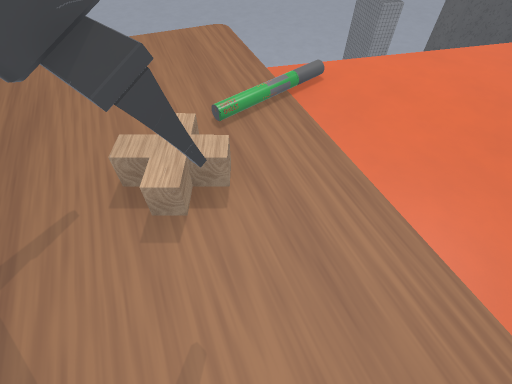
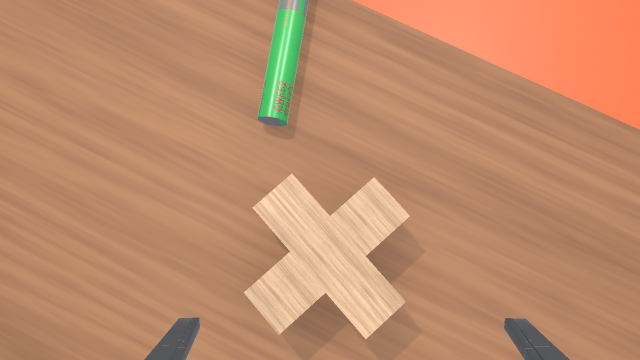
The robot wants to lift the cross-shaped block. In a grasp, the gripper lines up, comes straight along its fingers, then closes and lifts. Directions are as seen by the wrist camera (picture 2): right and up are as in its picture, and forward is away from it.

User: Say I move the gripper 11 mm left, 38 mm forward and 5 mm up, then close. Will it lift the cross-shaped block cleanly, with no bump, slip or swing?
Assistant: No.

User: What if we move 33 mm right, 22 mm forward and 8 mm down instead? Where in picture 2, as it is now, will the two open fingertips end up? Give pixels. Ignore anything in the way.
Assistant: (296, 324) and (564, 325)

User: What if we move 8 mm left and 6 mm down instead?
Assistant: (177, 337) and (480, 338)

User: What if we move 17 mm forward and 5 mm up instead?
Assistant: (211, 297) and (487, 297)

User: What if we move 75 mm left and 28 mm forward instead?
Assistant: (38, 301) and (297, 301)
